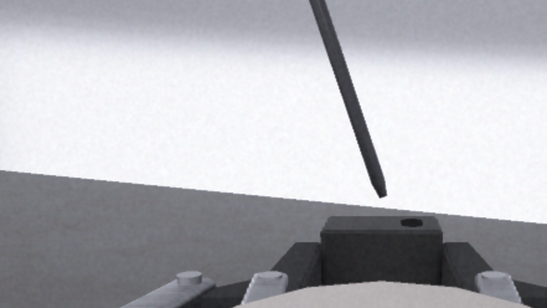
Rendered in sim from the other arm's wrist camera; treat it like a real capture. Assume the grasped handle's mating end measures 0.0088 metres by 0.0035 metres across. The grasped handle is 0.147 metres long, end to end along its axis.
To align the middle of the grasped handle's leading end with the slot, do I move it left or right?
right
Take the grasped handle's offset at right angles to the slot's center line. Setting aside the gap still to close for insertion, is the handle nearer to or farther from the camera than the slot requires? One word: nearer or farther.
farther
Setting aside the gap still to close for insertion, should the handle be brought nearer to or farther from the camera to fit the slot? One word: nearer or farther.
nearer
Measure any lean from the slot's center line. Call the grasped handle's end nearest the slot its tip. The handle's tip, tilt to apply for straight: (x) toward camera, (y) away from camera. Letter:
y
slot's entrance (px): (411, 222)
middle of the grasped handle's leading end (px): (383, 196)
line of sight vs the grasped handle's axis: 85 degrees
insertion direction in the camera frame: [0.00, 0.96, 0.27]
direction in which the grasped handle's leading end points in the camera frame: [0.32, 0.93, 0.19]
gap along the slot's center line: 0.006 m
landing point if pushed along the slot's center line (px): (383, 220)
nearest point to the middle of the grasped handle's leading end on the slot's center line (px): (412, 198)
